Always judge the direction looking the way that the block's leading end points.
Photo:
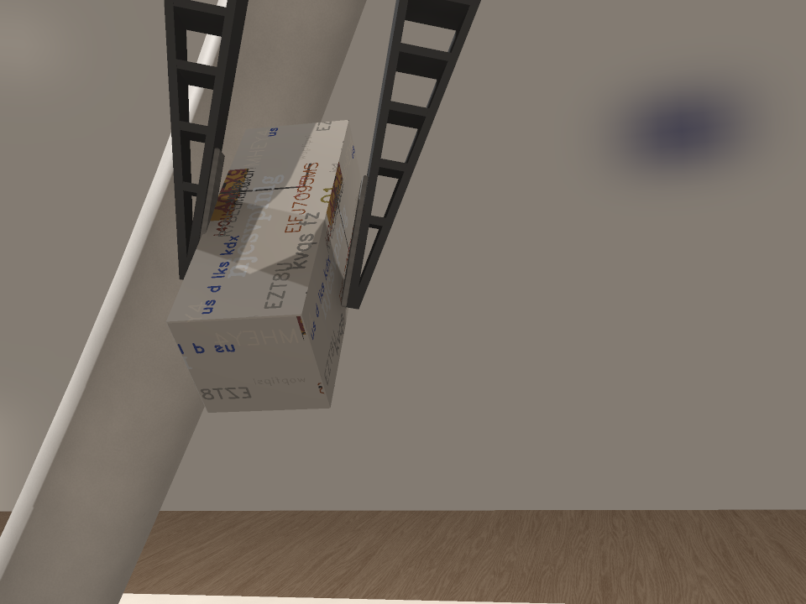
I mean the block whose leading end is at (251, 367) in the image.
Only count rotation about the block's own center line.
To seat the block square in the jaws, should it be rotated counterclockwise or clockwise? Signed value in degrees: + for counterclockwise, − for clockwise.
+19
